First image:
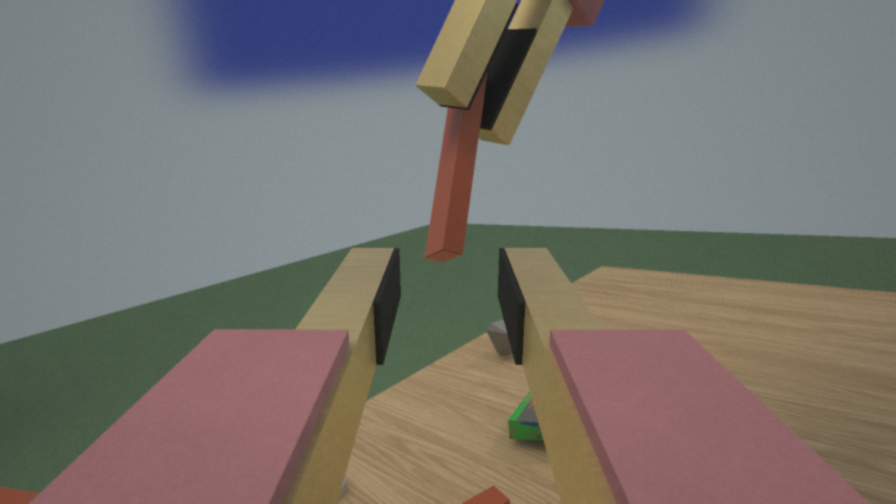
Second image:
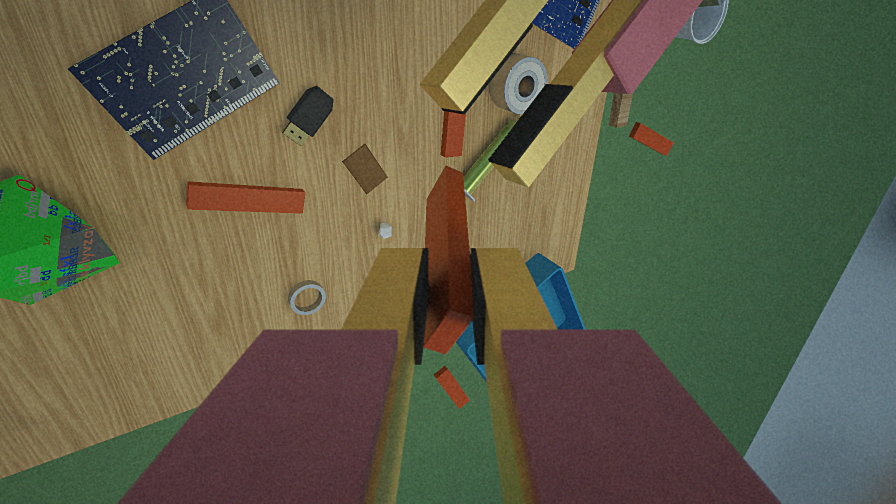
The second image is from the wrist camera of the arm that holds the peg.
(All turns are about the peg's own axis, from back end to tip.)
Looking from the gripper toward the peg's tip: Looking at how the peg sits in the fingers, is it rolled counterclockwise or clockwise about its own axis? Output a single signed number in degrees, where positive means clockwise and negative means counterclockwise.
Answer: 27
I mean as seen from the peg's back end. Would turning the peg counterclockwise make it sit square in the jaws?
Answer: Yes
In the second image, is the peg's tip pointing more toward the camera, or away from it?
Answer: Away
